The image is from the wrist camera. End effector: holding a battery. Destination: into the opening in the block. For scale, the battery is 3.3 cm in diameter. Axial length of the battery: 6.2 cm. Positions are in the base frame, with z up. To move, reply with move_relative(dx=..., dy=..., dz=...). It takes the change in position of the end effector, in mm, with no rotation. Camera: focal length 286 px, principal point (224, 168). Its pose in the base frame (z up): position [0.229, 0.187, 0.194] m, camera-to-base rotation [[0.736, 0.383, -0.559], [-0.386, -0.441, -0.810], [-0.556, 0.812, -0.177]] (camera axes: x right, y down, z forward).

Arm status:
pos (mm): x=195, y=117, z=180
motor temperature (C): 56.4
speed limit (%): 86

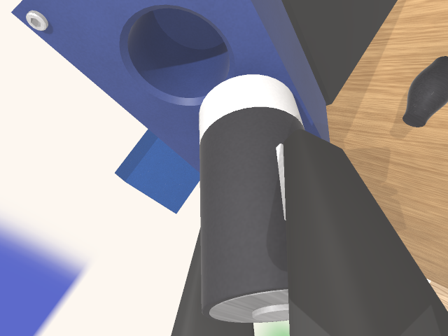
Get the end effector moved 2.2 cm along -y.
move_relative(dx=0, dy=-22, dz=0)
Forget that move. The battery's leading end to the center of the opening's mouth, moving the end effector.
move_relative(dx=-21, dy=20, dz=1)
